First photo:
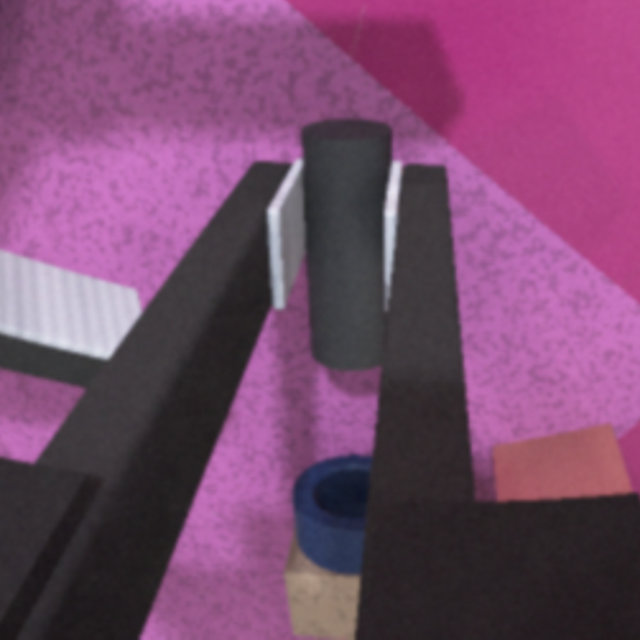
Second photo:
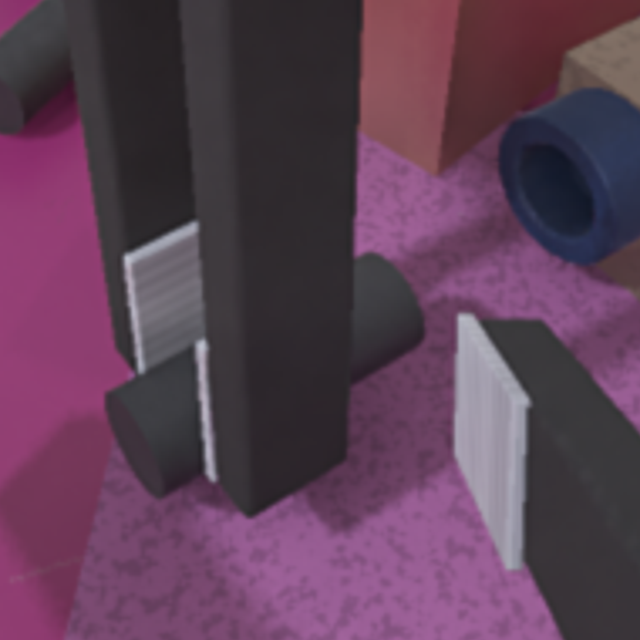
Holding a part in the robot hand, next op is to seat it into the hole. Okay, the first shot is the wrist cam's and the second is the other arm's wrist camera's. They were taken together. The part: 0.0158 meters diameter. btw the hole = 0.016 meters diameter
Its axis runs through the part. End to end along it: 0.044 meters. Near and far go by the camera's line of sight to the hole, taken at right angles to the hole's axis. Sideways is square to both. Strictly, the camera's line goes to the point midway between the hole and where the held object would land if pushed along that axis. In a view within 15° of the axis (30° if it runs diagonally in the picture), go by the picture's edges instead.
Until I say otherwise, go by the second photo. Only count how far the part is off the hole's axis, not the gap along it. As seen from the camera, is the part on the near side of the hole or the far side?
far
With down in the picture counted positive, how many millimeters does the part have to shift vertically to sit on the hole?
-2 mm
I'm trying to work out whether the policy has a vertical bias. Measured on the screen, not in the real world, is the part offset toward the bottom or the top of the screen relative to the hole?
Bottom
